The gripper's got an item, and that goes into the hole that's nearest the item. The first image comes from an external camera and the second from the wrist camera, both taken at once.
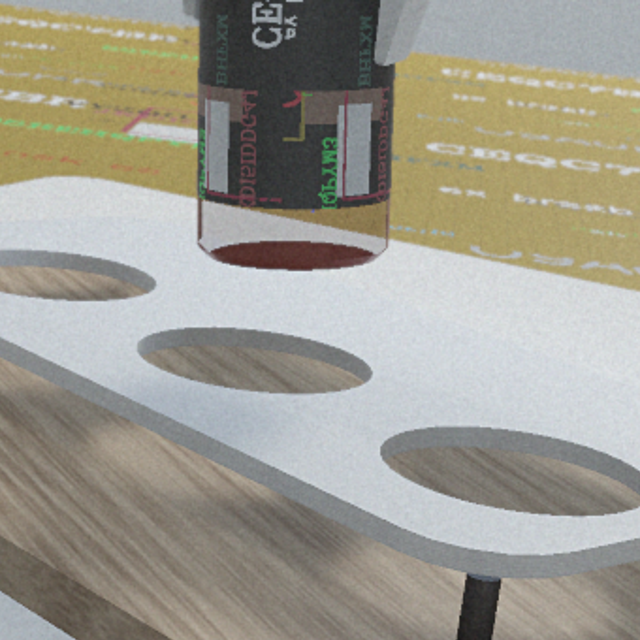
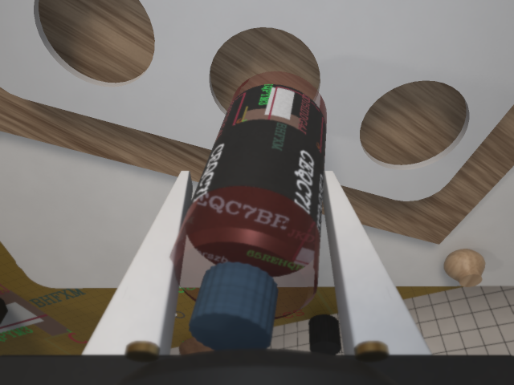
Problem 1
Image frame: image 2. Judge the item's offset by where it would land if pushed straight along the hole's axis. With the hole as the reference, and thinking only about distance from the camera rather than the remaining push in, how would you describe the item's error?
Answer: Further from the camera than the target
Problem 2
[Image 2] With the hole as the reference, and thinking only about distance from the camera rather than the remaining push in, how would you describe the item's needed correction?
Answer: Closer to the camera
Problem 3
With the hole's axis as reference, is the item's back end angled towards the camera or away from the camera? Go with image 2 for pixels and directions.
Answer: Away
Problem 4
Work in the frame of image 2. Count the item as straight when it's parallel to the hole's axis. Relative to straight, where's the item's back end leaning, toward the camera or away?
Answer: It's leaning away from the camera.
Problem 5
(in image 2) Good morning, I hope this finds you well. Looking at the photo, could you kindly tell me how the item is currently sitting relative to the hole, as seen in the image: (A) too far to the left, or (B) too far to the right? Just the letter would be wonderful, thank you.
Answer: B
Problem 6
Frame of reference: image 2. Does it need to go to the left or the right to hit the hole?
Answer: left
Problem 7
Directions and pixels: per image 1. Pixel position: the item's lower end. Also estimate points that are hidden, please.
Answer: [292, 255]
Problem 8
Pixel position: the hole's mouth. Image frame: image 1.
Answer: [254, 358]
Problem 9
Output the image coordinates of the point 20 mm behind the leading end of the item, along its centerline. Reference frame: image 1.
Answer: [294, 142]
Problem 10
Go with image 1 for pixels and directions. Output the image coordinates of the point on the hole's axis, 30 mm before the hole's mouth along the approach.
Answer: [273, 197]
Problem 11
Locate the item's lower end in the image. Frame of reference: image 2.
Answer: [278, 113]
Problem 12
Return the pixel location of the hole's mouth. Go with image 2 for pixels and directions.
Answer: [264, 83]
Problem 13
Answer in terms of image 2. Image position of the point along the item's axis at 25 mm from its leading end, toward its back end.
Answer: [268, 156]
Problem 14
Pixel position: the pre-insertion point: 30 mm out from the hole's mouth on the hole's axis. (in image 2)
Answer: [260, 125]
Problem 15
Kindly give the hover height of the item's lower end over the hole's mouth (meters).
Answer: 0.0208
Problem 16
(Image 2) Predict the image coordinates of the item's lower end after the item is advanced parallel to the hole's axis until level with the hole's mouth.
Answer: [279, 86]
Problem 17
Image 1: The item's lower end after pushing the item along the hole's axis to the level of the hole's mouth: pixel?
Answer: [278, 367]
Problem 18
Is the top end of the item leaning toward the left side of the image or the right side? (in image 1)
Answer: Left side
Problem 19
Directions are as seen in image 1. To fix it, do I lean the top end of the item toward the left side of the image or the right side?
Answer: Right side
